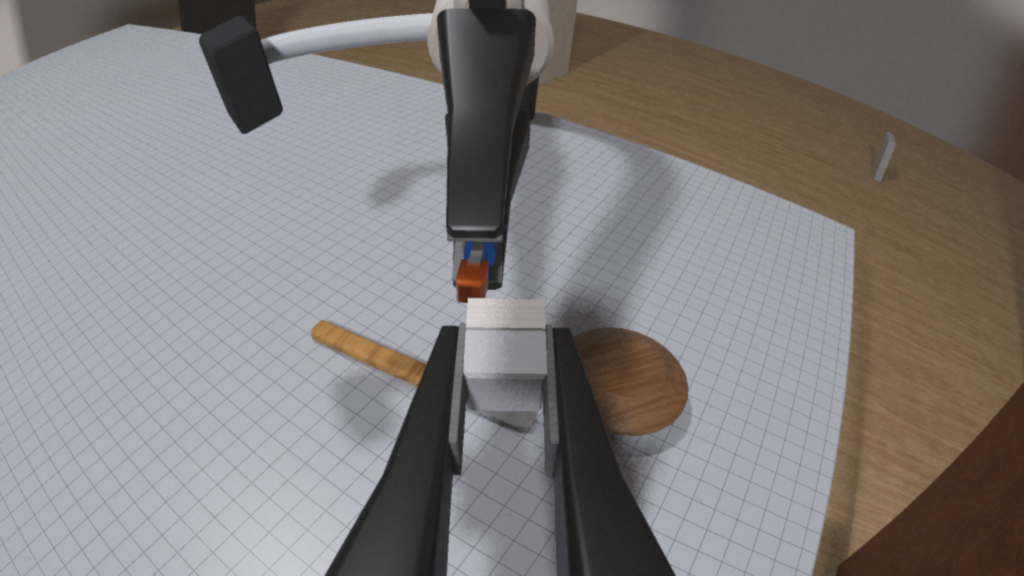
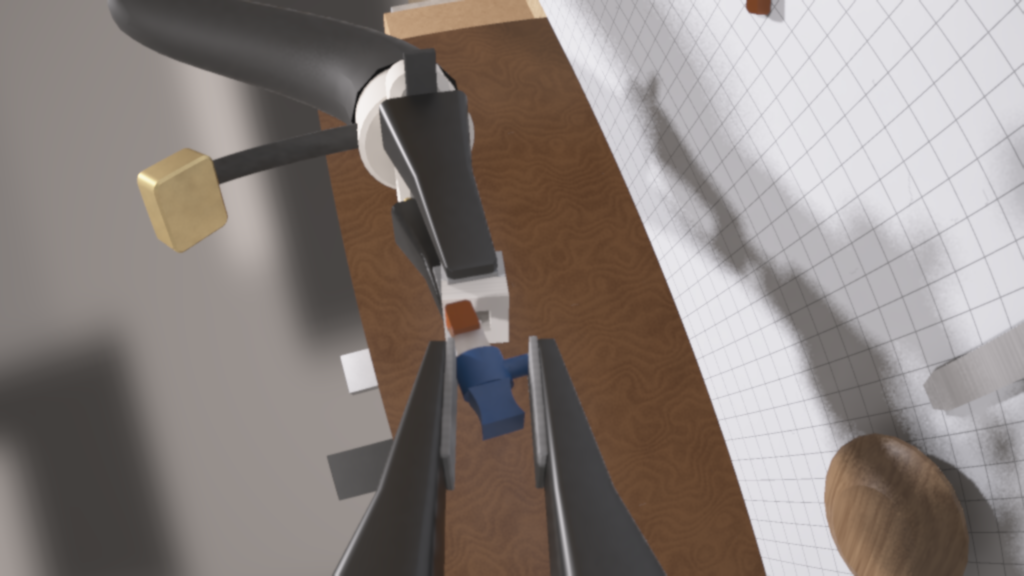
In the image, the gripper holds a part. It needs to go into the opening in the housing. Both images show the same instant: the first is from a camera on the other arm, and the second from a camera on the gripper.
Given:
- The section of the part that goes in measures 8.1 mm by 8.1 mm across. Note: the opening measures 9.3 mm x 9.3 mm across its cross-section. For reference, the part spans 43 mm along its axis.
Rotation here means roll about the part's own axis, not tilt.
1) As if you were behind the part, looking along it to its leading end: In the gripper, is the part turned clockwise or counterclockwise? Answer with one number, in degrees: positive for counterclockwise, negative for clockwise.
-1
